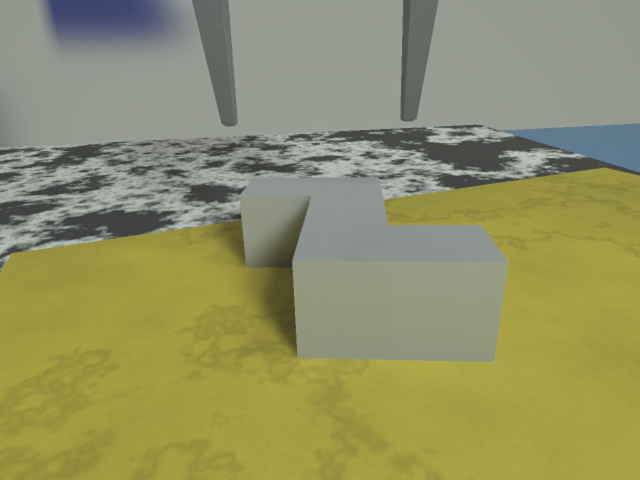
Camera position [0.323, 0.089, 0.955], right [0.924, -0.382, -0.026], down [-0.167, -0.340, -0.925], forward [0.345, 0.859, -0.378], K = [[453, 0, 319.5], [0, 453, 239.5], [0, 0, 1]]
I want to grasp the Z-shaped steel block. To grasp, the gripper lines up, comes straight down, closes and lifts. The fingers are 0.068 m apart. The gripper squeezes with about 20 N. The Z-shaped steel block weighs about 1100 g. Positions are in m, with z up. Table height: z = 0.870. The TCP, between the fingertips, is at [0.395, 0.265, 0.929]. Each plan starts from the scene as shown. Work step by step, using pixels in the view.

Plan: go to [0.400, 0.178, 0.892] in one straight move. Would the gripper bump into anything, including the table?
Path of the gripper's tip: [319, 122] to [456, 294]
Height above the table: 0.059 m to 0.022 m
After 0.070 m, a finger hits the Z-shaped steel block at [299, 240].
Answer: Yes.

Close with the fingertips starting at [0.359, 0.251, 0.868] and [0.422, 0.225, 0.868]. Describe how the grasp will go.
Open fingertips: [255, 288] and [422, 284]
Their height above the table: -0.002 m
Way in: a finger hits the table at [421, 276].
Answer: A finger hits the table on the way in.

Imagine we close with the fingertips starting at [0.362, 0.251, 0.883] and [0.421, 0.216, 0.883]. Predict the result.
Open fingertips: [259, 253] and [435, 258]
Their height above the table: 0.013 m
Way in: clear.
The fingers overlap it by 0.020 m from their tips.
Width at the pads: 0.028 m
Once gripped, the pads press on it head-on.
Weight: about 1100 g
Center of mass: [346, 249], 0.002 m horizontally from the middle of where it's gripped
The pads can hold that.
Answer: It's held firmly, and lifts cleanly.

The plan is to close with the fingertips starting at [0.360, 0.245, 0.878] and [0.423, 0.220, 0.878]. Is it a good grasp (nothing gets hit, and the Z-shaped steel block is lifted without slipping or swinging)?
Open fingertips: [259, 270] and [434, 265]
Their height above the table: 0.008 m
Way in: clear.
The fingers overlap it by 0.024 m from their tips.
Width at the pads: 0.028 m
Once gripped, the pads press on it about 5° from head-on.
Weight: about 1100 g
Center of mass: [346, 249], 0.001 m horizontally from the middle of where it's gripped
The pads can hold that.
Answer: Yes.

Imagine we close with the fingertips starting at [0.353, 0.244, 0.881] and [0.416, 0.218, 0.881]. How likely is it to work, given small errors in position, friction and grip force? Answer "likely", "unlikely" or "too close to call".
Open fingertips: [241, 268] and [421, 263]
Their height above the table: 0.011 m
Way in: clear.
The fingers overlap it by 0.021 m from their tips.
Width at the pads: 0.029 m
Once gripped, the pads press on it head-on.
Weight: about 1100 g
Center of mass: [346, 249], 0.004 m horizontally from the middle of where it's gripped
The pads can hold that.
Answer: likely
